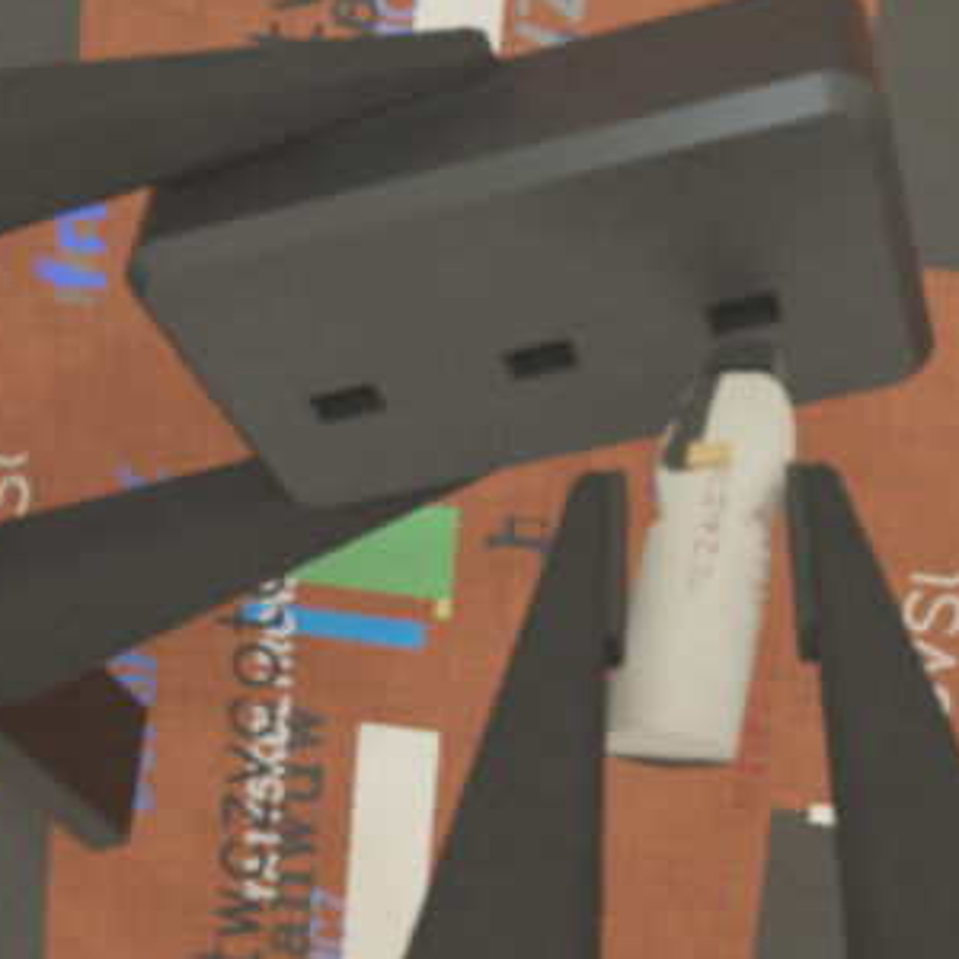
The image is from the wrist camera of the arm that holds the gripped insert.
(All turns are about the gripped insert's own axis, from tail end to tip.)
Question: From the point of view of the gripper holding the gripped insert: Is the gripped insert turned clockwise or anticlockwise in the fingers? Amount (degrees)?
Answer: 11.6° anticlockwise

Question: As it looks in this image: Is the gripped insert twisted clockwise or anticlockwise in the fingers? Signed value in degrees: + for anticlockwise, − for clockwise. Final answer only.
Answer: 11.6
